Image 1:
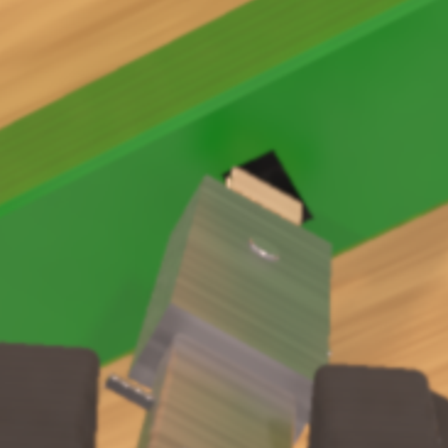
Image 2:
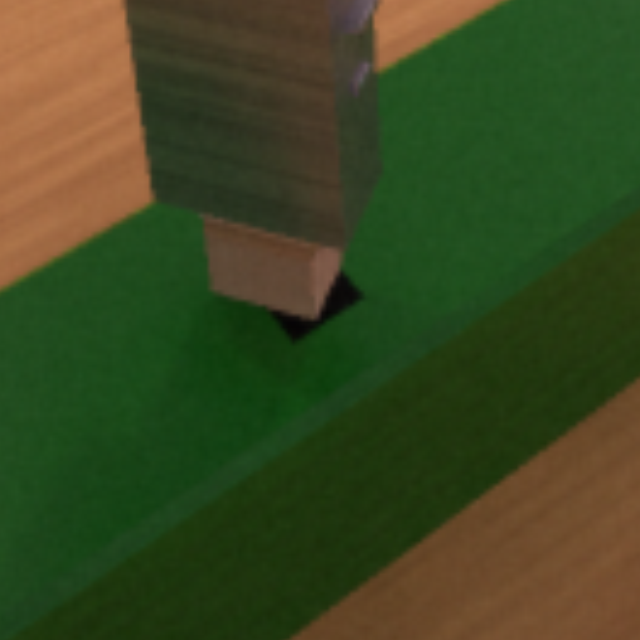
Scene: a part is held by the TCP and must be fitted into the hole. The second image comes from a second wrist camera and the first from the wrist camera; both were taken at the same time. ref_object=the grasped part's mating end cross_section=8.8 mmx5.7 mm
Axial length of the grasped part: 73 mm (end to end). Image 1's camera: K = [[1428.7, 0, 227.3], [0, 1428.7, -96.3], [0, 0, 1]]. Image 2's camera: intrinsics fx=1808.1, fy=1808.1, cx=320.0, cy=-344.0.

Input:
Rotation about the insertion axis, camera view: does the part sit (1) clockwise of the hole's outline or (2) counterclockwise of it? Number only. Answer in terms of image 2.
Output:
2

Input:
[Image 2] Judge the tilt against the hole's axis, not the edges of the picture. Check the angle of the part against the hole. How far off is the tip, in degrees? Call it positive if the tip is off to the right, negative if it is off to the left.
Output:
+3°

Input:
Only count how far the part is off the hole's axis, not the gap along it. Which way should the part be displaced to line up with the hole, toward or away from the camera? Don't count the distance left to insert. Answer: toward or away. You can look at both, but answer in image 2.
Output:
away

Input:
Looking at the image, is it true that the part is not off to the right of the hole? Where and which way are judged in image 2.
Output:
Yes

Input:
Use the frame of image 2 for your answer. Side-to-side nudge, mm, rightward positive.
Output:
1 mm

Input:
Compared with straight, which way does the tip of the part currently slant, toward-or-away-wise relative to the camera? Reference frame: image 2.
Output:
Toward the camera

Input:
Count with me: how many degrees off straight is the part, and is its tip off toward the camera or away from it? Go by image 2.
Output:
5 degrees, toward the camera.
